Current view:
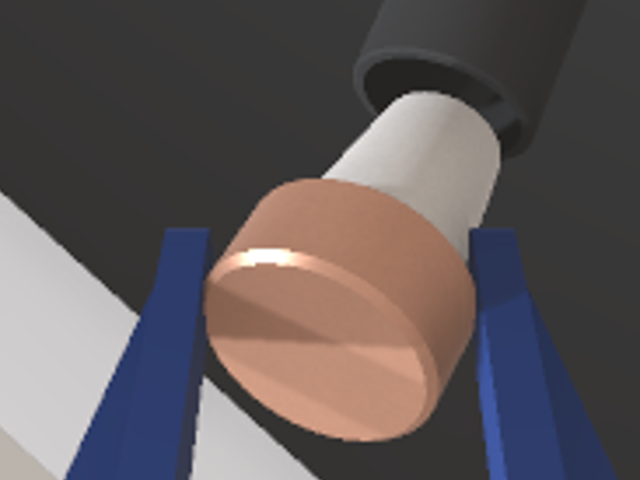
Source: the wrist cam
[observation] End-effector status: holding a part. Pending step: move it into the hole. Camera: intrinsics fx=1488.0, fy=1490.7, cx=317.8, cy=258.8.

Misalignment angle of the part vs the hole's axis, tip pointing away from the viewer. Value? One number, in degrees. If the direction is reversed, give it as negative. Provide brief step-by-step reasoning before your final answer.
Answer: If it were straight, the part would be seen about 62° from end-on
It's seen about 44° from end-on
Its tail end leans 62 - 44 = 18° toward the viewer, so its tip points away from the viewer
=> 18

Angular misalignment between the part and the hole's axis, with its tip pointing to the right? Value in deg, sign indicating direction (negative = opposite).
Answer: 6

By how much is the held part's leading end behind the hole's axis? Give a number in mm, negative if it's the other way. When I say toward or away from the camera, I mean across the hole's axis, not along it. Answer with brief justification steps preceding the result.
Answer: Tip at [440, 144], hole at [441, 109]
Gap along the axis ≈ 3.7 mm
Pushed straight in, it lands at [450, 119]
Its miss has a component of 5.9 px away from the viewer
Scale that way ≈ 3.89 px/mm
Offset = 5.9 / 3.89 = 1.5 mm
=> 1.5
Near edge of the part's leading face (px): [461, 101]
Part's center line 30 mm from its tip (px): [341, 307]
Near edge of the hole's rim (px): [457, 69]
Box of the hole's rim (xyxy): [363, 57, 521, 156]
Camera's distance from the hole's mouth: 18.6 cm
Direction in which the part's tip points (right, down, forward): [0.42, -0.65, 0.64]
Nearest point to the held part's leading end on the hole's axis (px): [430, 134]
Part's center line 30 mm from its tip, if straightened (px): [351, 356]
